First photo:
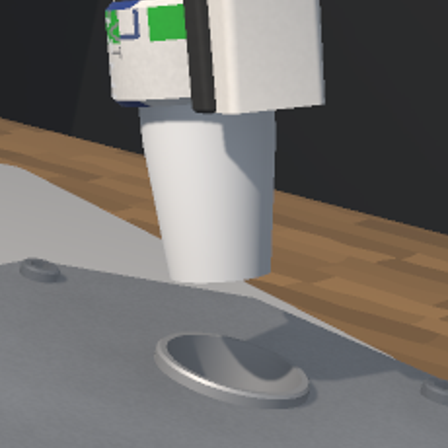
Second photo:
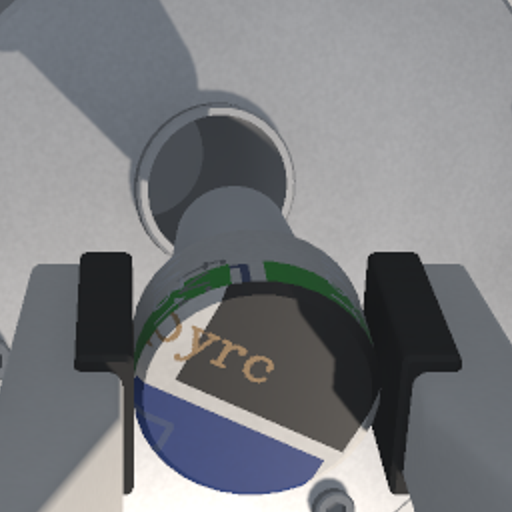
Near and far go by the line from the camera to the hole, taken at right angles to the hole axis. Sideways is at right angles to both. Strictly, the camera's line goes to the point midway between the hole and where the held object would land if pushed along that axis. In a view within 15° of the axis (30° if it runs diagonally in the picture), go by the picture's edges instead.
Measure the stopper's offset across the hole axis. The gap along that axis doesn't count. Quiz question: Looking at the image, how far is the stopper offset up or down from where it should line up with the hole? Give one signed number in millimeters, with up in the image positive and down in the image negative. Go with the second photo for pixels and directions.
-4.7 mm
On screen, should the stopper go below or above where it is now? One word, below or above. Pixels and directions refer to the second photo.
above
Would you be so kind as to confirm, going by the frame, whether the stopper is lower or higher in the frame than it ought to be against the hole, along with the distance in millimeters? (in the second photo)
Lower, 4.7 mm
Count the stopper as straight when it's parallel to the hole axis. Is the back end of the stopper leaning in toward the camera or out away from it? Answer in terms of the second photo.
toward
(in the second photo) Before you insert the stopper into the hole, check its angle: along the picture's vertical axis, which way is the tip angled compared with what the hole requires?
Up
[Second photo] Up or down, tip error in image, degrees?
Up 19.4°
